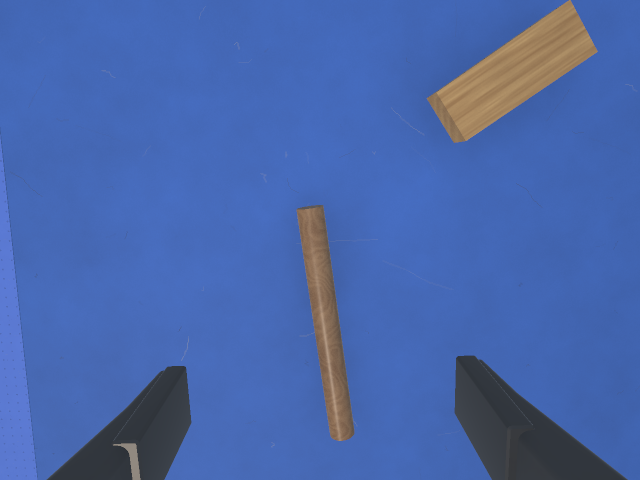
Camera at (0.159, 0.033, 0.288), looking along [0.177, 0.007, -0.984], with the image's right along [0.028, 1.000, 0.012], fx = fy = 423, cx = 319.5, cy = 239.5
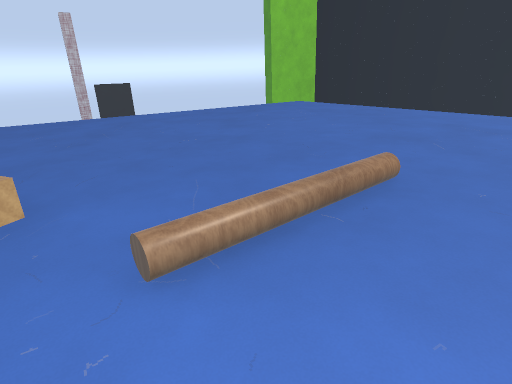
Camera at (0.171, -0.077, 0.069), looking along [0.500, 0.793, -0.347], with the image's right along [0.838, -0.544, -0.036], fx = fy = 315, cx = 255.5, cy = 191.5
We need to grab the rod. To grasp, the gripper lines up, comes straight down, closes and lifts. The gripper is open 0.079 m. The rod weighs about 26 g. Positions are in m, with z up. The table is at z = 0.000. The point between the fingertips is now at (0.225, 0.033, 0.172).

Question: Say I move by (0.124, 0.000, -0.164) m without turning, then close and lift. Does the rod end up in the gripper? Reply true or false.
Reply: true

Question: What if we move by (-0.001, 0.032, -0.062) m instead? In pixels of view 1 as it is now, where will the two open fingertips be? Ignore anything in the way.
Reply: (302, 315) and (480, 309)

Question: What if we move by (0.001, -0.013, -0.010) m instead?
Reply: (157, 383) and (403, 374)

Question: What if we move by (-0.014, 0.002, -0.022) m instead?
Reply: (210, 324) and (440, 315)
